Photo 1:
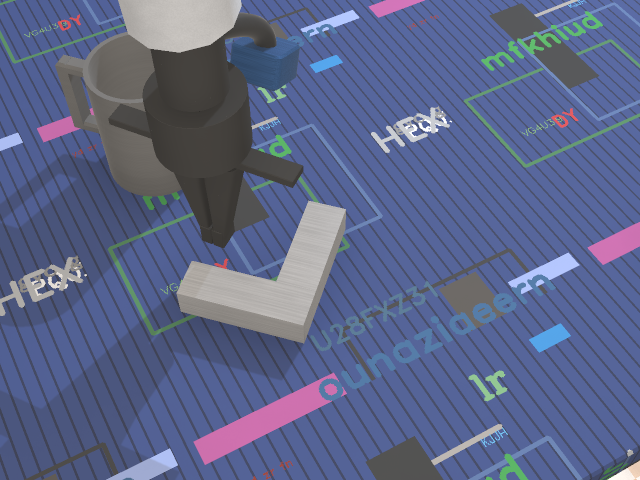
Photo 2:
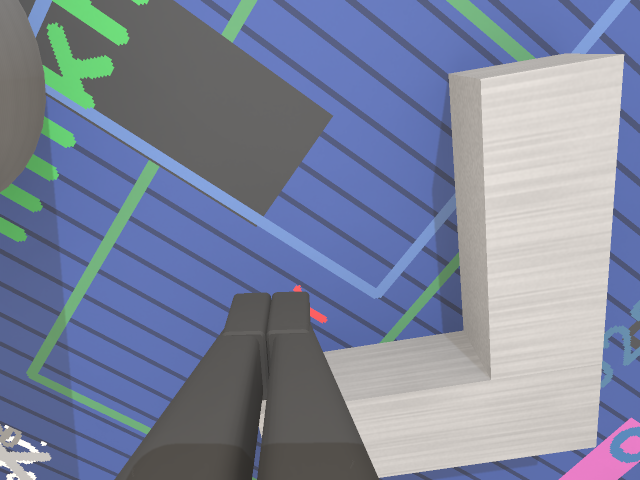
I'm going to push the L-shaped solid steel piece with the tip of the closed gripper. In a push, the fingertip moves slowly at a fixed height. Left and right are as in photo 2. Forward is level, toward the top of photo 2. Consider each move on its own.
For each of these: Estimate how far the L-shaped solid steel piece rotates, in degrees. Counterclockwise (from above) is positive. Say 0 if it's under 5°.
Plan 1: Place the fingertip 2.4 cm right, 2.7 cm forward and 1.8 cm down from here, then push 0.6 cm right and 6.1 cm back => 13
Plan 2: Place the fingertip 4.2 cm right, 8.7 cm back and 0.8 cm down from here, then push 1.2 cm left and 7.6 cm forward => -22
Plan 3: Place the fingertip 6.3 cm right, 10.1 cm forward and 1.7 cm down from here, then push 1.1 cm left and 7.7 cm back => 0
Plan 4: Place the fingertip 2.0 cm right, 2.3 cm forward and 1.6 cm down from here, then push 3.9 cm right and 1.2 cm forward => -20
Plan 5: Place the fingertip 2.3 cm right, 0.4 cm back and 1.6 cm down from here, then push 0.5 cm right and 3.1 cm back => 16
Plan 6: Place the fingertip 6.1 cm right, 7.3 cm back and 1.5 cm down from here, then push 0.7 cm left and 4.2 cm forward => 0
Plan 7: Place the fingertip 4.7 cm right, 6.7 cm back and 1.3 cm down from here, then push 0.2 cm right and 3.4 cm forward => 0
